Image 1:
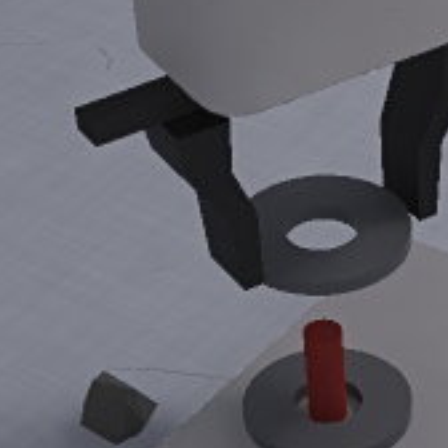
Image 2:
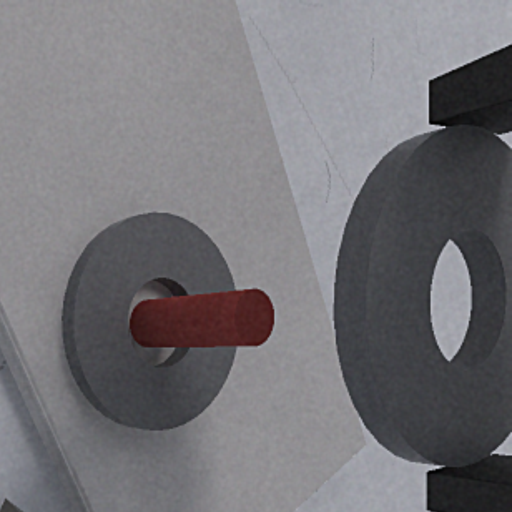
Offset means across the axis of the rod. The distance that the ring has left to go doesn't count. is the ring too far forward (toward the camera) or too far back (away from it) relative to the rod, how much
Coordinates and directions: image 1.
too far forward, 1.0 mm

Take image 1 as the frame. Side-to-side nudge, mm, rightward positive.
-1.4 mm

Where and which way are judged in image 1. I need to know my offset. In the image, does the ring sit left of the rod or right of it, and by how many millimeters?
Right of it, 1.4 mm

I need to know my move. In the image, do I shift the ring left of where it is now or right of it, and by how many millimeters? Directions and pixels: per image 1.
Left of it, 1.4 mm
